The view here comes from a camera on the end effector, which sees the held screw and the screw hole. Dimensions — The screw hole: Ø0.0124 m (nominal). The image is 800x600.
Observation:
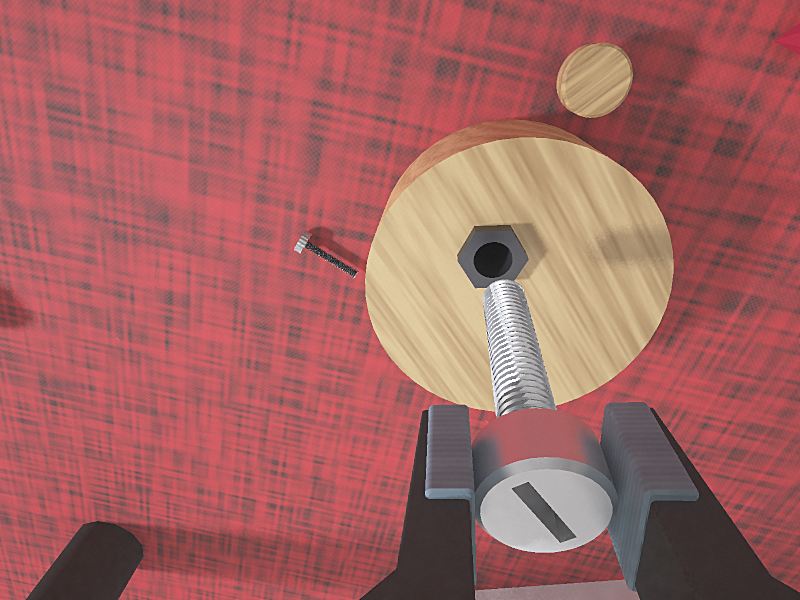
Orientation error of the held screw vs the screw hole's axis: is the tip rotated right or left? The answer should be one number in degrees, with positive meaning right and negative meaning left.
1

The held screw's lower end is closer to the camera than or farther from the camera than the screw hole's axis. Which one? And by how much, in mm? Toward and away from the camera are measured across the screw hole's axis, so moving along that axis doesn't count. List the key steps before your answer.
Tip at (503, 297), screw hole at (493, 260)
Gap along the axis ≈ 24.3 mm
Pushed straight in, it lands at (495, 263)
Its miss has a component of 3.9 px farther from the camera
Scale that way ≈ 2.86 px/mm
Offset = 3.9 / 2.86 = 1.4 mm
Final answer: farther, 1.4 mm

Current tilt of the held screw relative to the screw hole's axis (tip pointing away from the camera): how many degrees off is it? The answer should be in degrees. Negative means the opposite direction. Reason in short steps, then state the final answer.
If it were straight, the held screw would be seen about 27° from end-on
It's seen about 30° from end-on
Its back end leans 30 - 27 = 3° farther from the camera, so its tip points closer to the camera
Final answer: -3

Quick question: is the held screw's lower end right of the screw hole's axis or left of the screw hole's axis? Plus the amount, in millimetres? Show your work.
Tip at (503, 297), screw hole at (493, 260)
Gap along the axis ≈ 24.3 mm
Pushed straight in, it lands at (495, 263)
Its miss has a component of 1.9 px right
Scale that way ≈ 3.17 px/mm
Offset = 1.9 / 3.17 = 0.6 mm
Final answer: right, 0.6 mm
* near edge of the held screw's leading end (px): (499, 279)
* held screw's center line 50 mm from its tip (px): (528, 427)
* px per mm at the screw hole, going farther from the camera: 2.9
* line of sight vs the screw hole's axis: 23°
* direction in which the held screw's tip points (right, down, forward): [0.09, -0.50, 0.86]
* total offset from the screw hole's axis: 1.5 mm
